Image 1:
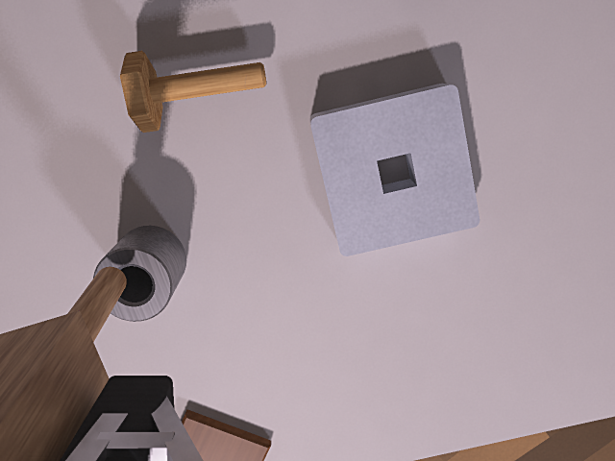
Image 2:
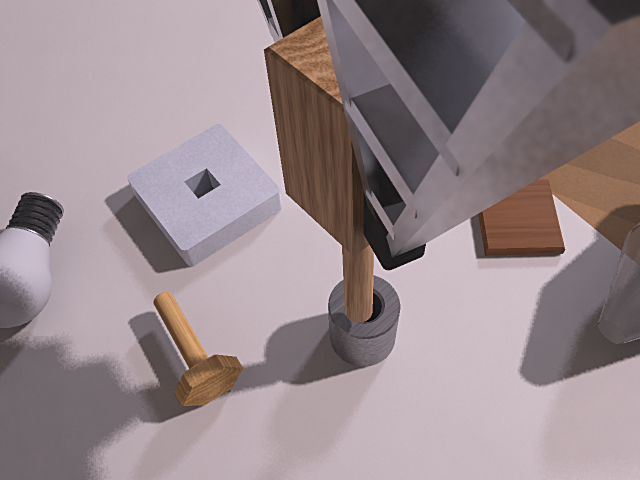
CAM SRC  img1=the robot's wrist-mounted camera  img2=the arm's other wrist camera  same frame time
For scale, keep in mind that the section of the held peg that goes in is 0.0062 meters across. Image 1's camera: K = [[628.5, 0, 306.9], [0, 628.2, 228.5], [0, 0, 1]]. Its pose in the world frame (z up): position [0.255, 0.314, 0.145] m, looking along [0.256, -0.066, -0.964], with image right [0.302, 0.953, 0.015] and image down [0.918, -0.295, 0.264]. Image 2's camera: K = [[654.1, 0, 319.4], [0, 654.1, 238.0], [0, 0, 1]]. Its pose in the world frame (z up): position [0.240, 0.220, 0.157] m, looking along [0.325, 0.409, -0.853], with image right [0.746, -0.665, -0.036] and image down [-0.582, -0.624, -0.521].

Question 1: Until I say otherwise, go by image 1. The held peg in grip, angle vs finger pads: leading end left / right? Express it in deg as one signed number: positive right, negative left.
-3

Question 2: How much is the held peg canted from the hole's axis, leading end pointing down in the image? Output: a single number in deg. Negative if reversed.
0

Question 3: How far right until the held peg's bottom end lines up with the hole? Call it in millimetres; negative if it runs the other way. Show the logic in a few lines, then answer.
Leading end at [110, 281], hole at [132, 285]
Gap along the axis ≈ 5.1 mm
Pushed straight in, it lands at [117, 272]
Its miss has a component of 13.4 px left
Scale that way ≈ 4.72 px/mm
Offset = 13.4 / 4.72 = 2.8 mm
So: +2.8

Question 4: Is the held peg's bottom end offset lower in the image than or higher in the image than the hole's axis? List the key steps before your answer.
Leading end at [110, 281], hole at [132, 285]
Gap along the axis ≈ 5.1 mm
Pushed straight in, it lands at [117, 272]
Its miss has a component of 12.9 px up in the image
Scale that way ≈ 4.45 px/mm
Offset = 12.9 / 4.45 = 2.9 mm
So: higher

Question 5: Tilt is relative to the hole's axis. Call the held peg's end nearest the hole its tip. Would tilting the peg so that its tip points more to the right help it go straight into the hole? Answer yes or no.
yes

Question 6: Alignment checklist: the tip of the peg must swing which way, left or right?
right
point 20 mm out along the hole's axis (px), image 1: [104, 324]
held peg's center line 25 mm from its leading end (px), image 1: [76, 333]
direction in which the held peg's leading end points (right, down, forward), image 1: [-0.07, -0.27, 0.96]
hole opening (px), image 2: [364, 304]
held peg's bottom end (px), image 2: [358, 310]
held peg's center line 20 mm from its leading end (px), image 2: [358, 262]
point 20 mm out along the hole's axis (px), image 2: [366, 262]
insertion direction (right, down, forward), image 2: [0.04, 0.52, 0.85]
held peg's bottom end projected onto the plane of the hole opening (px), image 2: [358, 319]

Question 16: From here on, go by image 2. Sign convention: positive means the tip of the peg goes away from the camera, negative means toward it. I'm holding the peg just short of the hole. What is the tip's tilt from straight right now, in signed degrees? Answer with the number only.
-3

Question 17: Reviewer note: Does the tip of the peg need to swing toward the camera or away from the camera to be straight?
The tip needs to swing 3° away from the camera.
